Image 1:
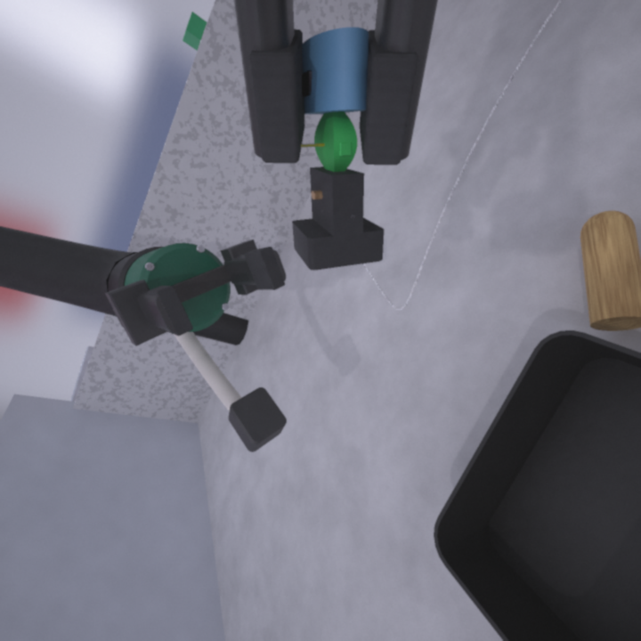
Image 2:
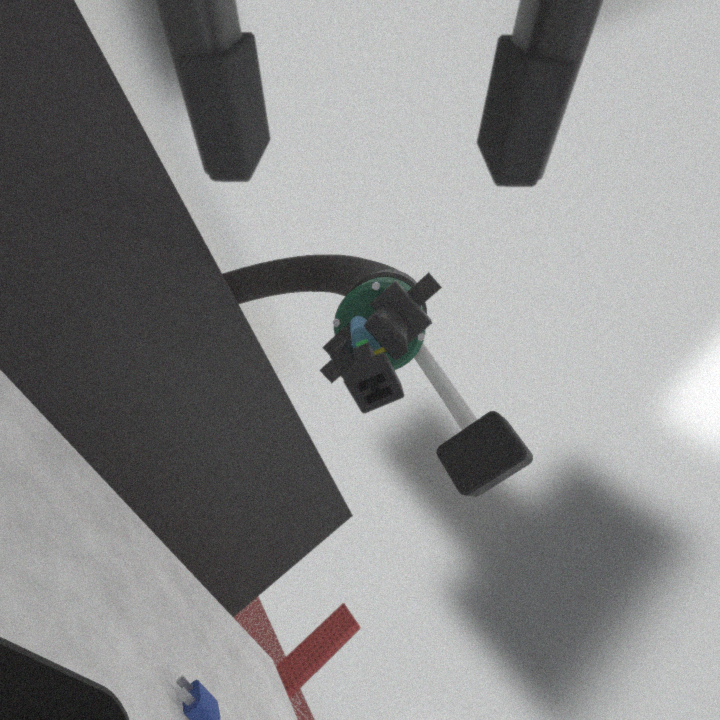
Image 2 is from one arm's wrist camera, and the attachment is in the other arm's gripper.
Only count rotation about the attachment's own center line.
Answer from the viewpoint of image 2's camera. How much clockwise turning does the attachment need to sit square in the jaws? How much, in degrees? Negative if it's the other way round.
-18
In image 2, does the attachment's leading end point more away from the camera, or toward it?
toward
